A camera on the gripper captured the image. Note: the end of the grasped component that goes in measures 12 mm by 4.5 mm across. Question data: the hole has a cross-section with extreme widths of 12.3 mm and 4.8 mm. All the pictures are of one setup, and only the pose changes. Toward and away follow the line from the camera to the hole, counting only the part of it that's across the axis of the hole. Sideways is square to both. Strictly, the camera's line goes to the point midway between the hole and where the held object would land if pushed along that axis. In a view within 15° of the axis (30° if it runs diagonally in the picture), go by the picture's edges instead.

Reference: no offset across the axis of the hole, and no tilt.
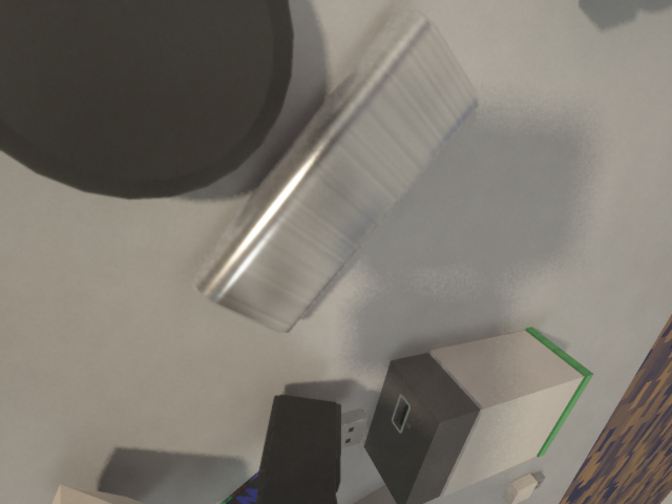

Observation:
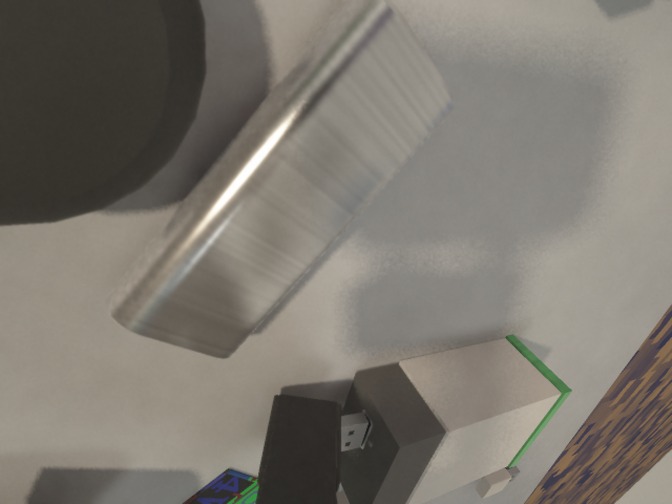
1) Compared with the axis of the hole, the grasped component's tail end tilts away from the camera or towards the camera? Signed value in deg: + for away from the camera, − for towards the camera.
+1
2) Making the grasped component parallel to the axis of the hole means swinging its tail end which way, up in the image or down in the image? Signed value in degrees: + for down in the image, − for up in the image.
+4
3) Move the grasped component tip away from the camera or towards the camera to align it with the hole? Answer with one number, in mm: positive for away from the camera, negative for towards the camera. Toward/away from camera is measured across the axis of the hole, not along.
0
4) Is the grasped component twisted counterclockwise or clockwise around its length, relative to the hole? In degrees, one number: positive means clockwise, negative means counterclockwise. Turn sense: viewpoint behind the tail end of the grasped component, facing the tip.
-5
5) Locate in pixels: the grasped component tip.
(362, 429)
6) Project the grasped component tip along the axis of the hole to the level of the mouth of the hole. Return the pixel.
(363, 429)
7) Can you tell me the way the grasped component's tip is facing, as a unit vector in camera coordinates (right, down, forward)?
[0.90, 0.00, 0.44]
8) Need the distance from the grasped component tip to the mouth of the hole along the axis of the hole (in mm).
0

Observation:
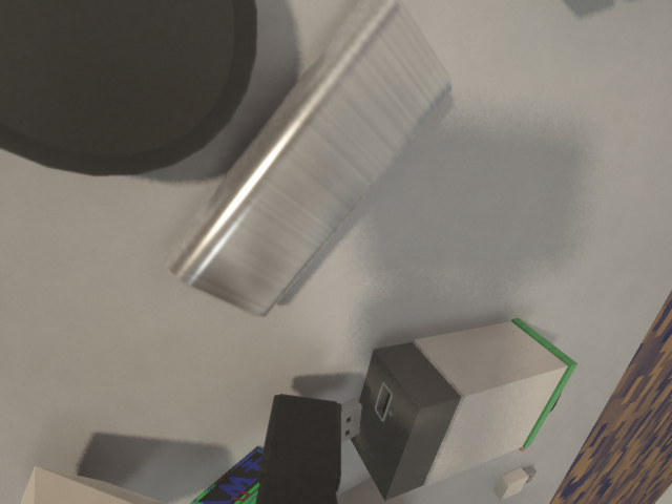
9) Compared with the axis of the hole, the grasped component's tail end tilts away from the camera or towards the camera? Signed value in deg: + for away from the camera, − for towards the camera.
-6
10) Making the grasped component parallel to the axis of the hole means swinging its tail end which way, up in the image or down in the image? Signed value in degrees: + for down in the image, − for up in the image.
-9
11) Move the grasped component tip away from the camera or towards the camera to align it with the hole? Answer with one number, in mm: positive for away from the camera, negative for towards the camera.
-1
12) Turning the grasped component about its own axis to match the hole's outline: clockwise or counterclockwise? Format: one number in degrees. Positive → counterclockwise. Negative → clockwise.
-10
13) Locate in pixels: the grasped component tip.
(356, 415)
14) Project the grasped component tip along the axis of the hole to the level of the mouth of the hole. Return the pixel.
(383, 408)
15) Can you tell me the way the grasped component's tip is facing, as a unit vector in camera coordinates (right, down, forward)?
[0.78, -0.16, 0.61]
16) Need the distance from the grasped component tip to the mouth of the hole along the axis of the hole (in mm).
11
